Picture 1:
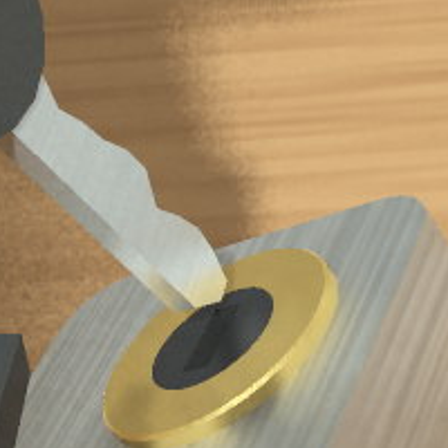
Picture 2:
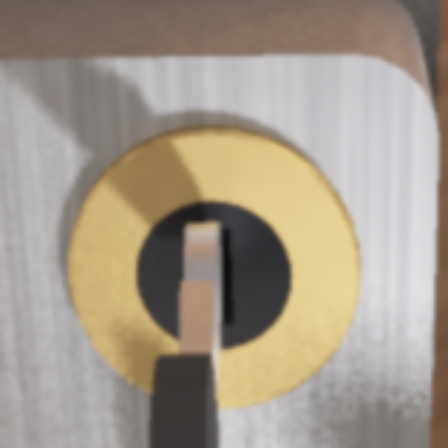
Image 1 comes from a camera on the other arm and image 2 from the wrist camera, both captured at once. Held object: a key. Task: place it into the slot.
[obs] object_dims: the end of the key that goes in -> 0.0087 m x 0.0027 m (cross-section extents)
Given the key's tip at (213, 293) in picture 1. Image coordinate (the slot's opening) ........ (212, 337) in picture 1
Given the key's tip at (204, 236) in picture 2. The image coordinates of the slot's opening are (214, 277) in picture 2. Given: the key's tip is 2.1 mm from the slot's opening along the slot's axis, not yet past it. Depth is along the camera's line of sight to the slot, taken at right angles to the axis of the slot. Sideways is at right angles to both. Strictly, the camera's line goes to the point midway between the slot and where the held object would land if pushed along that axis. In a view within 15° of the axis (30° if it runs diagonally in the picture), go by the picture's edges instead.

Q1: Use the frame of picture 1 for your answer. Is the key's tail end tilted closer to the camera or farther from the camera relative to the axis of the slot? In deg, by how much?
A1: Closer, 9 deg
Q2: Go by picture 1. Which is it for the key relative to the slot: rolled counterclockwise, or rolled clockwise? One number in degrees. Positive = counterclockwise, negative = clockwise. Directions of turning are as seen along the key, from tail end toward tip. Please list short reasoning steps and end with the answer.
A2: Across its tip, its midline runs from (210, 303) to (216, 283)
Matched to the slot, that would run from (210, 303) to (216, 283)
So it's rolled about 0°
Answer: 0
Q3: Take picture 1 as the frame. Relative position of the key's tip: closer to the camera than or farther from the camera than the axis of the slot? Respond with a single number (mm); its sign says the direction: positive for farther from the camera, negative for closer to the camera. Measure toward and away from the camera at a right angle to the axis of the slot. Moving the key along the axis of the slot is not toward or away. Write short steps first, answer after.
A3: Picture 1: tip at (213, 293), slot at (212, 337)
Picture 2: tip at (204, 236), slot at (214, 277)
Let g be the gap along the axis, d the offset away from picture 1's camera, and s the offset to the right in picture 1
s ≈ 2.9 mm
In picture 1 it looks 3.5 mm out along the axis: 0.9 g + 0.44 d = 3.5
In picture 2 it looks -1.5 mm across the axis (right is positive): -0.82 d + 0.57 s = -1.5
Solving: g = 2.0 mm, d = 3.8 mm
Answer: +3.8
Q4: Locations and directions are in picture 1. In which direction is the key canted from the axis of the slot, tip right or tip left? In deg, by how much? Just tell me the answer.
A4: Right, 7 deg
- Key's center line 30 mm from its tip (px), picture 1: (16, 99)
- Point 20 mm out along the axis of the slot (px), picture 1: (94, 188)
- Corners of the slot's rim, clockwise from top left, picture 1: (216, 310), (241, 303), (208, 366), (182, 373)
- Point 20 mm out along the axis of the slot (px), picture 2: (199, 361)
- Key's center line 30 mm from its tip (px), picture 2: (195, 434)
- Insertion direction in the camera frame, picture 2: [0.03, -0.49, 0.87]
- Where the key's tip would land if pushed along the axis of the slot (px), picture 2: (206, 228)
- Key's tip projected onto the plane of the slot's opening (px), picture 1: (224, 308)
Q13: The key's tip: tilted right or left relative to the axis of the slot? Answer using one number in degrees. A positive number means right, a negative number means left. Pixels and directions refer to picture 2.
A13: -4
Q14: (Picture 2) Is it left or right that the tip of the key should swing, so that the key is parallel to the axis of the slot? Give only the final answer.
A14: Right
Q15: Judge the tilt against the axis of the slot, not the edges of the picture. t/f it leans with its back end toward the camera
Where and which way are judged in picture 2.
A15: false
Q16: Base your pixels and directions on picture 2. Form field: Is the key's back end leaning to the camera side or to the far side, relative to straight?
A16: The back end leans 11° to the far side.
